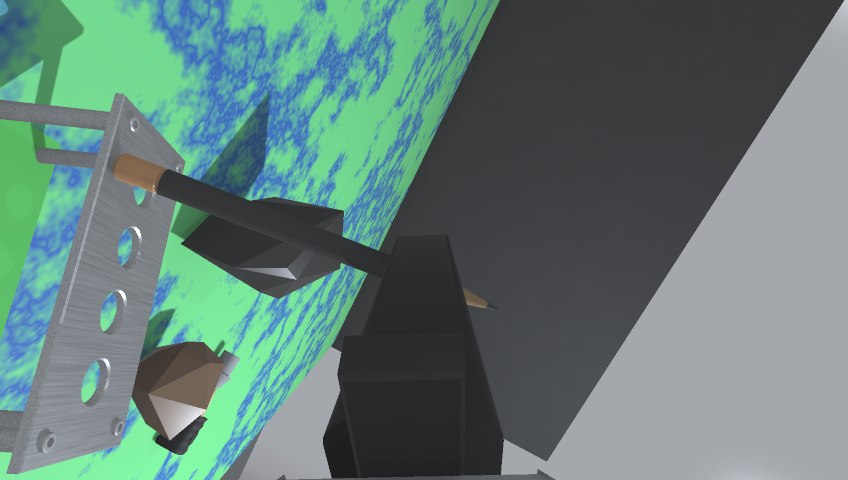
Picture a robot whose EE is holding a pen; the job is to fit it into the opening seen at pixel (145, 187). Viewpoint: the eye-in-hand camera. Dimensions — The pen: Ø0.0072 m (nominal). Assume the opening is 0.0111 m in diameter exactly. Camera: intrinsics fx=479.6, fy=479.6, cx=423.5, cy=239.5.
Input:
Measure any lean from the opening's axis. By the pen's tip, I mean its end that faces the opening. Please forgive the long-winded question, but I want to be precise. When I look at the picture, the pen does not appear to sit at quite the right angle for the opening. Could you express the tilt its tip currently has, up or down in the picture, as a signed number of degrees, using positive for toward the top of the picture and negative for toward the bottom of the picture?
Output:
+17°
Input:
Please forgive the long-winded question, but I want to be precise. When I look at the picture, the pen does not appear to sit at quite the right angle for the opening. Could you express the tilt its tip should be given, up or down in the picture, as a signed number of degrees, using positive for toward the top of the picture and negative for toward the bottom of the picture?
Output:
-17°
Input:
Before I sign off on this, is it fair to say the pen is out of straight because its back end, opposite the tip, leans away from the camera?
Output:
Yes
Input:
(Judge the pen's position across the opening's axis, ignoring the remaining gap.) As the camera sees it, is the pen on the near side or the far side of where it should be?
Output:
the near side
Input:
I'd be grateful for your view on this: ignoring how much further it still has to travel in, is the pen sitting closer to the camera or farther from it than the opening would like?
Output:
closer
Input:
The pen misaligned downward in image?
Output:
No
